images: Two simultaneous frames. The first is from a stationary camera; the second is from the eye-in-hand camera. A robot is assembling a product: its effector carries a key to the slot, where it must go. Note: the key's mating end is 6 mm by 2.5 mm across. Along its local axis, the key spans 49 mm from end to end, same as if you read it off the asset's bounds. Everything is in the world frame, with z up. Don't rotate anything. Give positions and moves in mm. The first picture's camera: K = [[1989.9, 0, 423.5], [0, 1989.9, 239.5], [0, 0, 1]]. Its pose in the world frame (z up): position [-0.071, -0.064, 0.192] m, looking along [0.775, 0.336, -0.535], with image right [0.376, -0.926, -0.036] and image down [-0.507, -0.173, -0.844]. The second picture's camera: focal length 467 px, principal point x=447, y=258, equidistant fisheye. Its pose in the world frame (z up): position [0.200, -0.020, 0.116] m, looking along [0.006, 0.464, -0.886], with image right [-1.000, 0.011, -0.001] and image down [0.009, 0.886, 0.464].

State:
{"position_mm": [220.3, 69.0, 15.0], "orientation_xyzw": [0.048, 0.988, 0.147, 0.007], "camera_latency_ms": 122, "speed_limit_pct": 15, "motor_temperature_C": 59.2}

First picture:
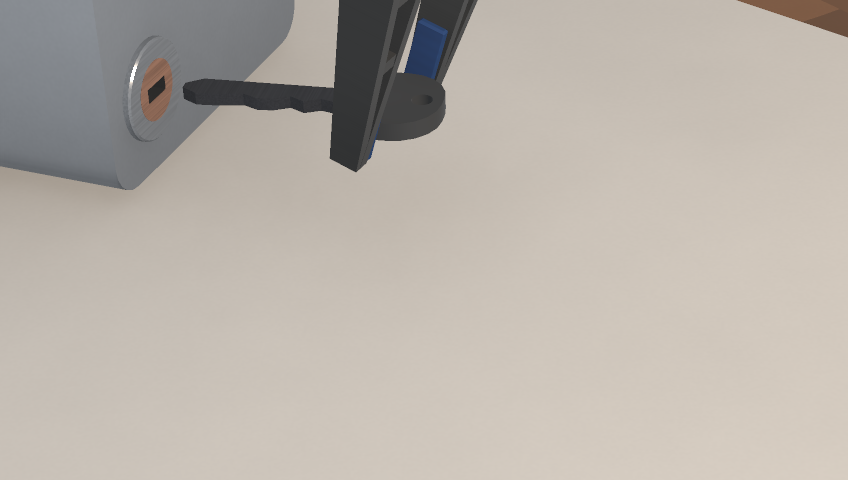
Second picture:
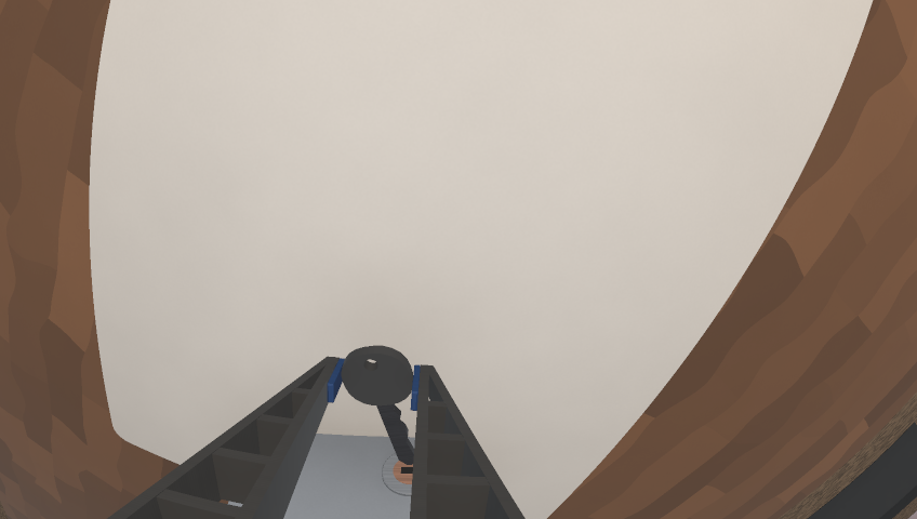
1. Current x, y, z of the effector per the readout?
[220.3, 69.0, 15.0]
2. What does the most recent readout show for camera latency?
122 ms
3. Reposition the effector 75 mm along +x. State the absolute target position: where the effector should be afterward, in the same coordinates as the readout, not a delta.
[295.3, 69.0, 15.0]
